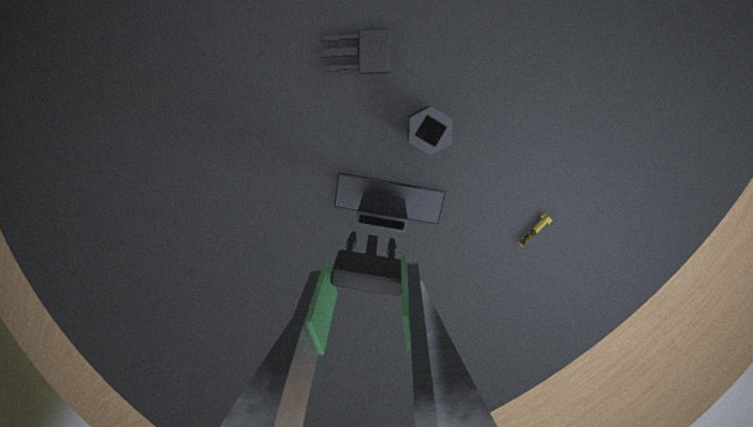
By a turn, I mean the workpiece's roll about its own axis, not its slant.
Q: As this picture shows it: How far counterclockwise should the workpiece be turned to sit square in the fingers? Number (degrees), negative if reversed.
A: 17

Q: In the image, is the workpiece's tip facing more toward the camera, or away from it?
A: Away
